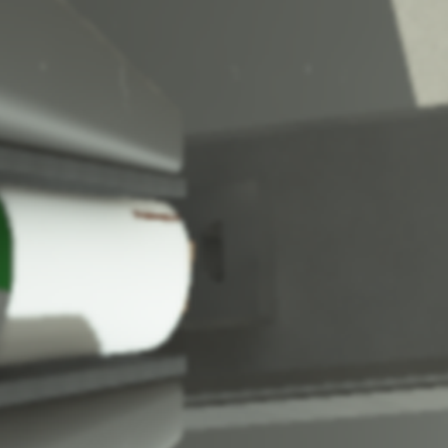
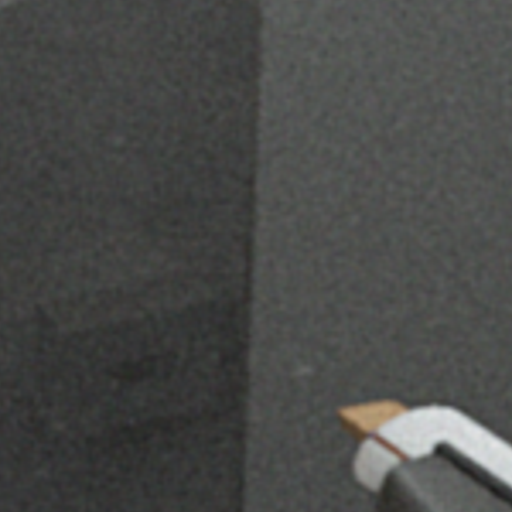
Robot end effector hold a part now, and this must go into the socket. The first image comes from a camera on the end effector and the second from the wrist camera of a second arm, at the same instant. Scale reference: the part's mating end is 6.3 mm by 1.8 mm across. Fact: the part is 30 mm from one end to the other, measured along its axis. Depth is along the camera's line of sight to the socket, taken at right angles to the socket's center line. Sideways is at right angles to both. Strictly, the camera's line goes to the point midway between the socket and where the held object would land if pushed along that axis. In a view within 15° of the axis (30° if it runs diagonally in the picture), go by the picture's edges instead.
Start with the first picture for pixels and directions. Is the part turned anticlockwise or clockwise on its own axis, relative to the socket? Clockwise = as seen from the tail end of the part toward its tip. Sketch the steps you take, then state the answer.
Across its tip, its midline runs from (174, 309) to (183, 241)
Matched to the socket, that would run from (182, 309) to (176, 241)
So it's rolled about 14° clockwise
Final answer: clockwise
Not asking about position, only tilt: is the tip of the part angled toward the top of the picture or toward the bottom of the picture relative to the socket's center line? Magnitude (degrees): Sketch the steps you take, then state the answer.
Tip at (179, 275)
20 mm back along its center line: (54, 275)
If it were straight, that would be at (63, 223)
The difference has a component of 50.7 px toward the bottom of the picture
At about 13.83 px/mm, that's 50.7 / 13.83 = 3.7 mm
Its tail end leans asin(3.7 / 20) = 11° that way, so its tip points toward the top of the picture
Final answer: 11° up
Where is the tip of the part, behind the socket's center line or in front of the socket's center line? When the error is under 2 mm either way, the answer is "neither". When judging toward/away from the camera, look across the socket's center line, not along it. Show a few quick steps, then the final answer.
The first picture: tip at (179, 275), socket at (211, 251)
The second picture: tip at (363, 415), socket at (143, 369)
Let g be the gap along the axis, d the offset away from the first picture's camera, and s the offset downward in the first picture
s ≈ 3.5 mm
In the first picture it looks 1.5 mm out along the axis: 0.44 g + 0.9 d - 0.03 s = 1.5
In the second picture it looks 14.5 mm out along the axis: 0.65 g + 0.29 d + 0.7 s = 14.5
Solving: g = 22.7 mm, d = -9.3 mm
Final answer: in front
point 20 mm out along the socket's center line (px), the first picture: (127, 206)
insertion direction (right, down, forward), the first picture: [0.18, 0.19, 0.97]
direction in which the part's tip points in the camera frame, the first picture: [0.20, 0.00, 0.98]
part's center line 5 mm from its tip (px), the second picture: (407, 446)
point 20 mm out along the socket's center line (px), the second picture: (257, 489)
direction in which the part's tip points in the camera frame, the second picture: [-0.59, -0.36, 0.73]
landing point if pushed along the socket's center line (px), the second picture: (224, 286)
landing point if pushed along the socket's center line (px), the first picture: (268, 315)
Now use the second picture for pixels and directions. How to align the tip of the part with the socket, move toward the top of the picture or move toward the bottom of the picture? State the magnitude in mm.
10.0 mm down
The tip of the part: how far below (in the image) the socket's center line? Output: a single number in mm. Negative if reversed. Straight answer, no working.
-10.0
